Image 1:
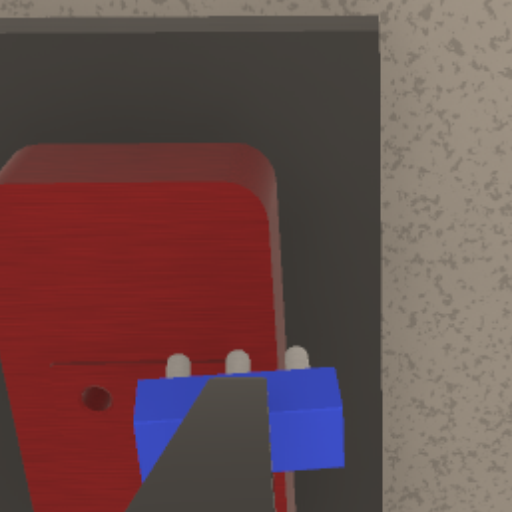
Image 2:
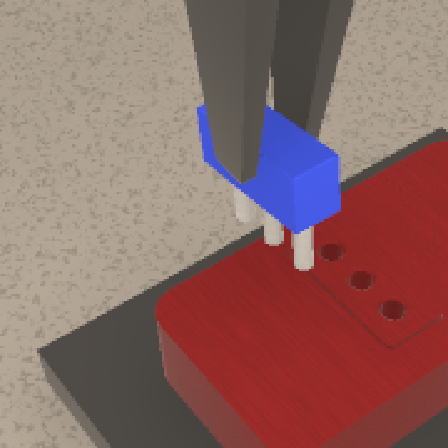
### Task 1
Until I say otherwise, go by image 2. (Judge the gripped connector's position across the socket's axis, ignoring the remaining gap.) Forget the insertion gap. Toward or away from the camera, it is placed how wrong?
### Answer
Too far away from the camera
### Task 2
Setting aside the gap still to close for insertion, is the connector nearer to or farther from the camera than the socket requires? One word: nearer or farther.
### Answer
farther
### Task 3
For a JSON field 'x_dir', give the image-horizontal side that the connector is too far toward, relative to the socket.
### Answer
left
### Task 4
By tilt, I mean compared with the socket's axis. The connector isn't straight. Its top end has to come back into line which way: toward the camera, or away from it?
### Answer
toward
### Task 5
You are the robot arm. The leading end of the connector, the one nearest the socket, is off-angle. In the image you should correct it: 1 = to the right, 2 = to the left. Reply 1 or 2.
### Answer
2
